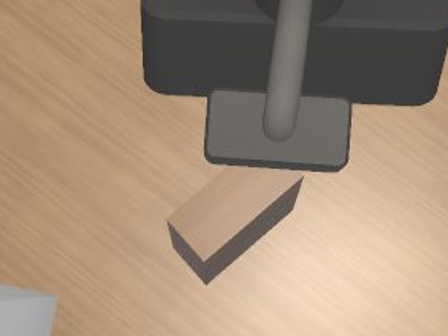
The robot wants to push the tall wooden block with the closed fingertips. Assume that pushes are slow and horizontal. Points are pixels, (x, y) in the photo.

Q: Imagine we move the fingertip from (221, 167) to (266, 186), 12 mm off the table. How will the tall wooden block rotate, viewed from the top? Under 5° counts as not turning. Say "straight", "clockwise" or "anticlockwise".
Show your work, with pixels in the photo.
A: In the photo, it goes mostly right.
The center of mass is at (234, 214). Projected to the push's height, it's at (233, 225).
The push's line passes above the center of mass.
Pushing right, above the center of mass, turns it clockwise.
Answer: clockwise
